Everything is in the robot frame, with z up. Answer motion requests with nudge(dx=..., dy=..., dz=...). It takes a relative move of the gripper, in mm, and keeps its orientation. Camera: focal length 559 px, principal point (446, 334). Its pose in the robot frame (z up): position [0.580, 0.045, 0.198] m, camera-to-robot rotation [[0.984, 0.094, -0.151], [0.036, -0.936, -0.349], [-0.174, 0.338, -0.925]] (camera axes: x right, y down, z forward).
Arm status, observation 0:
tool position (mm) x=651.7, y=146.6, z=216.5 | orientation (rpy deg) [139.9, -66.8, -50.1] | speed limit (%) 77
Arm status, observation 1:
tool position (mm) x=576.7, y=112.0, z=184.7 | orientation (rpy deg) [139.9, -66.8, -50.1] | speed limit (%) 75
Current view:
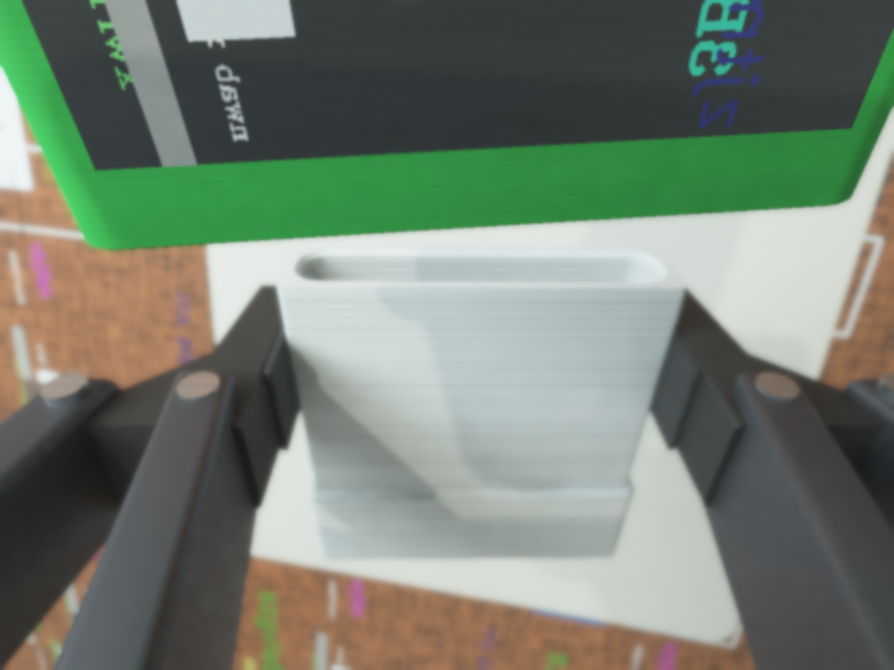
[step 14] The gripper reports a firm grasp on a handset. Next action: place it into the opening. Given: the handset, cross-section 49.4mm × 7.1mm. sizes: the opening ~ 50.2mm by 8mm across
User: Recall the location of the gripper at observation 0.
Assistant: x=651.7, y=146.6, z=216.5
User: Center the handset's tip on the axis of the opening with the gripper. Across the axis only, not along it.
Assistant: nudge(dx=-3.0, dy=8.8, dz=-33.1)
